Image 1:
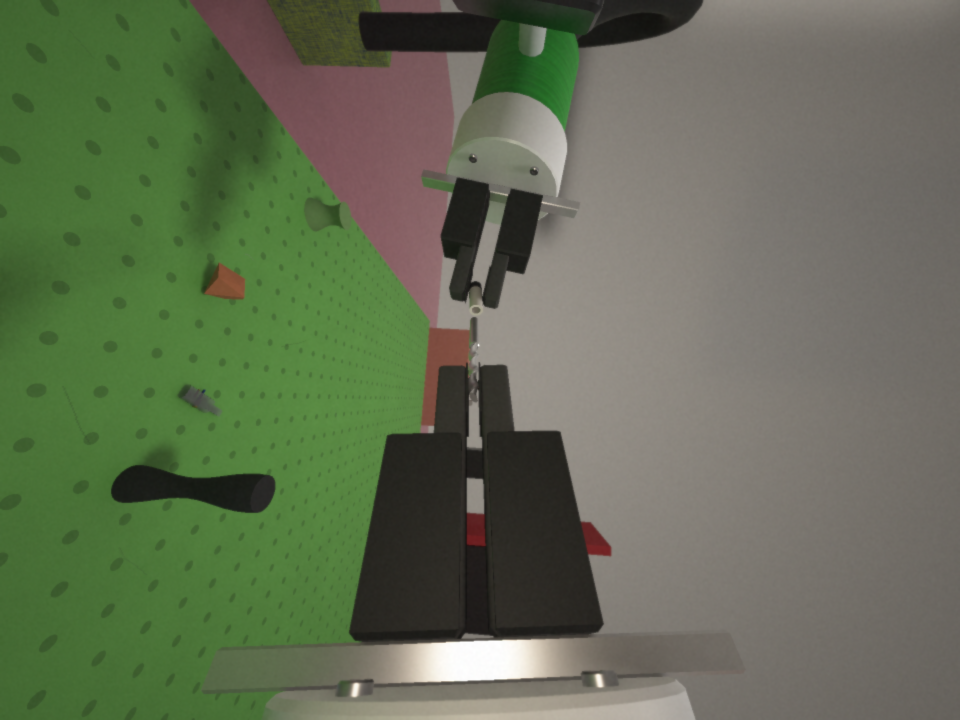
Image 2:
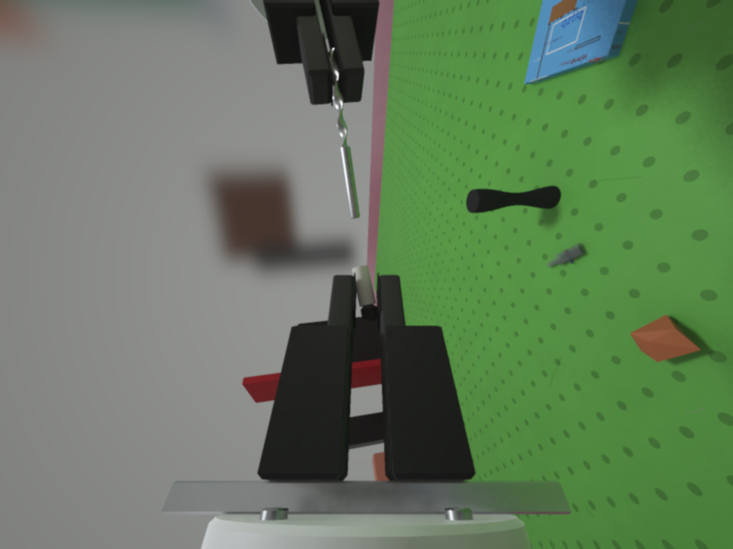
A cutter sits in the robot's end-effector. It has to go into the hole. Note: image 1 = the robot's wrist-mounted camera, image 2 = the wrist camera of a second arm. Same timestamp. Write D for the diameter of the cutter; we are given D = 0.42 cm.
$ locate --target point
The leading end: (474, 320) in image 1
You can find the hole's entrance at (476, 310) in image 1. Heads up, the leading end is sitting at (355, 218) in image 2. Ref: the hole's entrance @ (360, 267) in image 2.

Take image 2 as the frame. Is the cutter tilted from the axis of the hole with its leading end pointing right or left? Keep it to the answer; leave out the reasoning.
Left
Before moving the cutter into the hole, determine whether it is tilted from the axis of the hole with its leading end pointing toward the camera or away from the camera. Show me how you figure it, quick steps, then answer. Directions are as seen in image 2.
Leading end at (355, 218)
50 mm back along its center line: (337, 91)
If it were straight, that would be at (334, 119)
The difference has a component of 32.1 px toward the camera
At about 2.0 px/mm, that's 32.1 / 2.0 = 16.0 mm
Its back end leans asin(16.0 / 50) = 19° that way, so its leading end points away from the camera
Answer: Away
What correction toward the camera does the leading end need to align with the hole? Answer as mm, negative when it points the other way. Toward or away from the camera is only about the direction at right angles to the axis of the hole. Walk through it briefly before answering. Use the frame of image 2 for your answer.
Image 2: leading end at (355, 218), hole at (360, 267)
Image 1: leading end at (474, 320), hole at (476, 310)
Let g be the gap along the axis, d the offset away from image 2's camera, and s the offset to the right in image 2
s ≈ 2.6 mm
In image 2 it looks 21.3 mm out along the axis: 0.98 g - 0.21 d = 21.3
In image 1 it looks 4.9 mm out along the axis: 0.62 g + 0.77 d - 0.14 s = 4.9
Solving: g = 19.8 mm, d = -9.1 mm
Answer: -9.1
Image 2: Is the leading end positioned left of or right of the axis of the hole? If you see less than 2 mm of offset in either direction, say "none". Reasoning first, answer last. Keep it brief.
Leading end at (355, 218), hole at (360, 267)
Gap along the axis ≈ 19.9 mm
Pushed straight in, it lands at (364, 262)
Its miss has a component of 6.0 px right
Scale that way ≈ 2.31 px/mm
Offset = 6.0 / 2.31 = 2.6 mm
Answer: Right
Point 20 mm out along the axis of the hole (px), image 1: (476, 335)
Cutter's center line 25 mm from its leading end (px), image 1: (474, 342)
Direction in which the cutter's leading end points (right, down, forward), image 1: [-0.01, -0.47, 0.88]
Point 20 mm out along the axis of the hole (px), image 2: (351, 226)
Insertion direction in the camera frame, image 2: [0.21, 0.96, -0.18]
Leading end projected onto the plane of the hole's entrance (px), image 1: (473, 296)
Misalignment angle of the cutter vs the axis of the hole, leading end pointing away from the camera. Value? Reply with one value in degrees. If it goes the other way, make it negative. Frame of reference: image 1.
19
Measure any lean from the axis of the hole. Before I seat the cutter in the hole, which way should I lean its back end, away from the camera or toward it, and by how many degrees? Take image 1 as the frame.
Away from the camera, by 19 degrees.
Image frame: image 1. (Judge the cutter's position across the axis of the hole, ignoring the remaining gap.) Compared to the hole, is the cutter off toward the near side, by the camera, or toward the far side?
Toward the near side, 9.3 mm.
